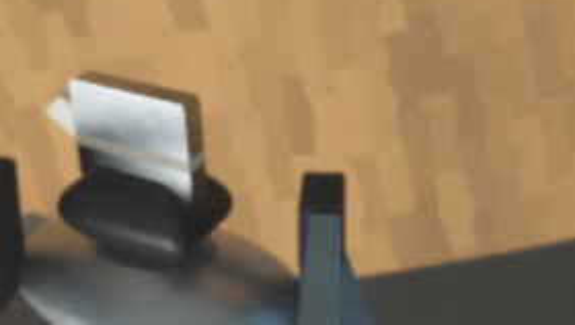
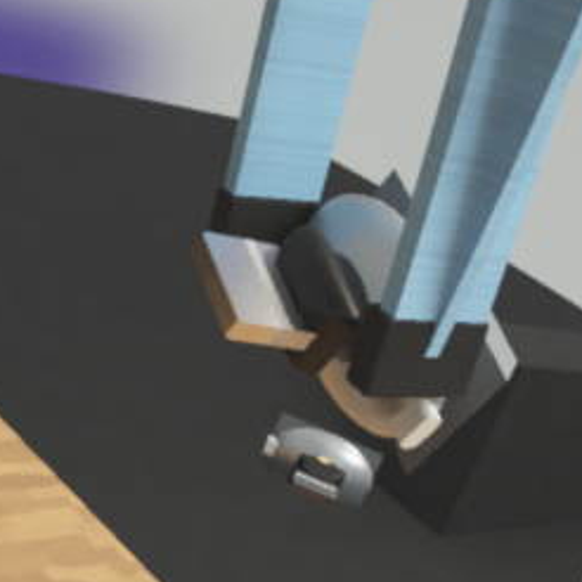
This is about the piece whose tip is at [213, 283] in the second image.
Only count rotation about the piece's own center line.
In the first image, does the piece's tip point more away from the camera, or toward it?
toward

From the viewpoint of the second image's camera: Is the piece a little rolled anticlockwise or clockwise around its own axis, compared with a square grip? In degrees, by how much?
24 degrees clockwise
